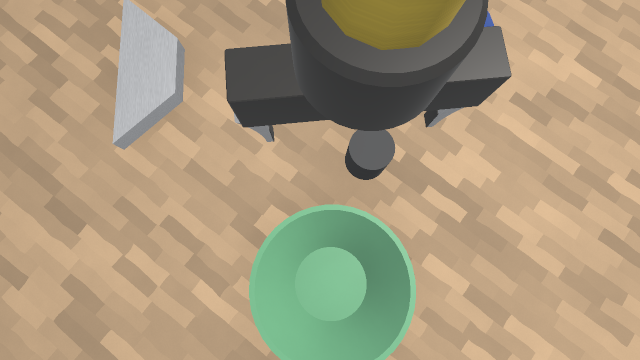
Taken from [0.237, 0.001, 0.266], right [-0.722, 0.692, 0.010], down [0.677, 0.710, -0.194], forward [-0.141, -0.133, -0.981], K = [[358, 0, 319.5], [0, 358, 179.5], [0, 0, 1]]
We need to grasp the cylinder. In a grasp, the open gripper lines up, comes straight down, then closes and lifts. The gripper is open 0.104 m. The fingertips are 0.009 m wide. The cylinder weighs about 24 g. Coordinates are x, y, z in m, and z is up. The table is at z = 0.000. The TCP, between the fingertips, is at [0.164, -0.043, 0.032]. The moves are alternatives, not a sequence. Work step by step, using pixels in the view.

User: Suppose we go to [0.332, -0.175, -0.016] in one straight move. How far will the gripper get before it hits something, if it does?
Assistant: Path of the gripper's tip: [349, 128] to [78, 171]
Height above the table: 0.032 m to -0.016 m
After 0.030 m, a finger hits the cylinder at [384, 129].
Answer: About 0.030 m

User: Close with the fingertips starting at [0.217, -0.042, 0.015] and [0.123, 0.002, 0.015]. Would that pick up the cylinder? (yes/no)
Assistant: Open fingertips: [295, 186] and [430, 141]
Their height above the table: 0.015 m
Way in: clear.
The fingers overlap it by 0.019 m from their tips.
Width at the pads: 0.030 m
Once gripped, the pads press on it about 5° from head-on.
Weight: about 24 g
Center of mass: [368, 154], 0.005 m horizontally from the middle of where it's gripped
The pads can hold that.
Answer: yes

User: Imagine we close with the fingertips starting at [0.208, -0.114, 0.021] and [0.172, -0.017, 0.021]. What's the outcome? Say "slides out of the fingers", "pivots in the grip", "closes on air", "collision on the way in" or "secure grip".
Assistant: Open fingertips: [235, 106] and [366, 166]
Their height above the table: 0.021 m
Way in: a finger hits the cylinder at [372, 156].
Answer: collision on the way in

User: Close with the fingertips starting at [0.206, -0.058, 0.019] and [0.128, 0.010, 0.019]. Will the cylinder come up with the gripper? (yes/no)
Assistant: Open fingertips: [290, 158] and [435, 152]
Their height above the table: 0.019 m
Way in: clear.
The fingers overlap it by 0.015 m from their tips.
Width at the pads: 0.030 m
Once gripped, the pads press on it head-on.
Weight: about 24 g
Center of mass: [368, 154], 0.002 m horizontally from the middle of where it's gripped
The pads can hold that.
Answer: yes

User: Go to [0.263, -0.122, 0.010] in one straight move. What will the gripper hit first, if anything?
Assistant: Path of the gripper's tip: [349, 128] to [175, 153]
Height above the table: 0.032 m to 0.010 m
After 0.028 m, a finger hits the cylinder at [386, 130].
Answer: The cylinder
